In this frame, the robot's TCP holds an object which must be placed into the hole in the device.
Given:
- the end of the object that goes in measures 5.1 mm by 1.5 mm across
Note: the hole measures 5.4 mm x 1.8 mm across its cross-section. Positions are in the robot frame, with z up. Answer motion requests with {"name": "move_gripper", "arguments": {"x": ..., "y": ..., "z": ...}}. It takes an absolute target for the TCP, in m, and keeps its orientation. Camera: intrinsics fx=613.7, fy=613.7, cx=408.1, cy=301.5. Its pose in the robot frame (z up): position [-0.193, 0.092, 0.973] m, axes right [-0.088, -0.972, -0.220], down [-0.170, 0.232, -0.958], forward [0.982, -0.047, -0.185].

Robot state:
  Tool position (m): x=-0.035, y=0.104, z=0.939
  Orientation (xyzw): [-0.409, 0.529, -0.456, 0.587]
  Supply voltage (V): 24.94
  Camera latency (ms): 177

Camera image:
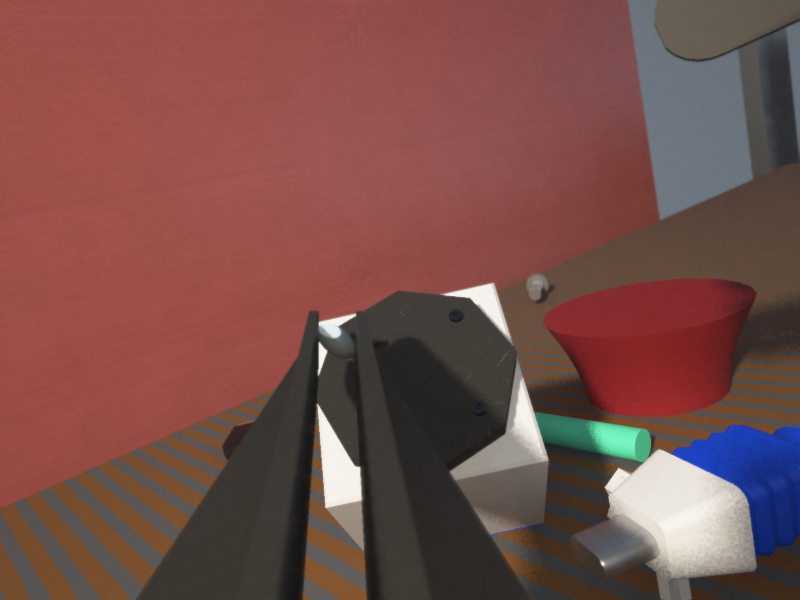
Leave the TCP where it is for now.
{"name": "move_gripper", "arguments": {"x": -0.035, "y": 0.104, "z": 0.939}}
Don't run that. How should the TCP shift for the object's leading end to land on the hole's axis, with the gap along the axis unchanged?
{"name": "move_gripper", "arguments": {"x": -0.030, "y": 0.095, "z": 0.944}}
